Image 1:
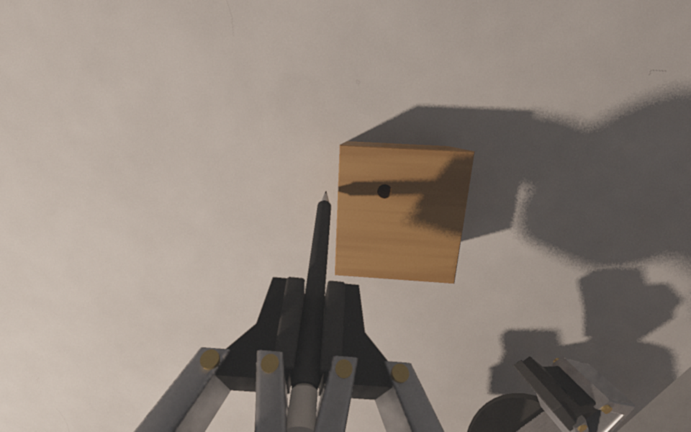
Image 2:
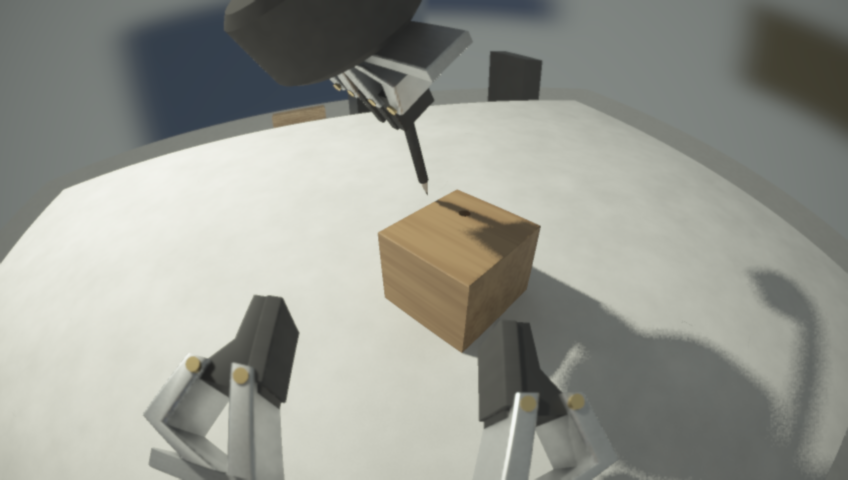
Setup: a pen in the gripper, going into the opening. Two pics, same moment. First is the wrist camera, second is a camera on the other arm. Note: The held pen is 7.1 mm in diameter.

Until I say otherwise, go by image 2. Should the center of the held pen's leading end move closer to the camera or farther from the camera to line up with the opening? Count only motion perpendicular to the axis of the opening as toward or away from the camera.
Closer
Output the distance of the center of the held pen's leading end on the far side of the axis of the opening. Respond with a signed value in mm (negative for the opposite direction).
18.9
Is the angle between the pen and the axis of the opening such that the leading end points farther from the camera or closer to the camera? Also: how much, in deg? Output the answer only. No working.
Farther, 18°
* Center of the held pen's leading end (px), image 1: (325, 191)
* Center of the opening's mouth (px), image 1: (384, 191)
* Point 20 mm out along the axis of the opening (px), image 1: (386, 199)
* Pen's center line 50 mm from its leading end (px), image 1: (319, 255)
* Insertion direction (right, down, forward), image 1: [0.07, -0.26, 0.96]
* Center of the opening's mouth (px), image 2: (464, 213)
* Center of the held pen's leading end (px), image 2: (427, 195)
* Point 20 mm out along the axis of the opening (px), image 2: (466, 185)
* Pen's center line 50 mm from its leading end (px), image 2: (411, 137)
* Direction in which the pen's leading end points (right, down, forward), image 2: [0.19, 0.58, 0.79]
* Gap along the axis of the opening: 2.2 mm
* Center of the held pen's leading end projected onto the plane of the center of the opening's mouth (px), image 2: (427, 197)
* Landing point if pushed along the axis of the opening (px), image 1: (326, 190)
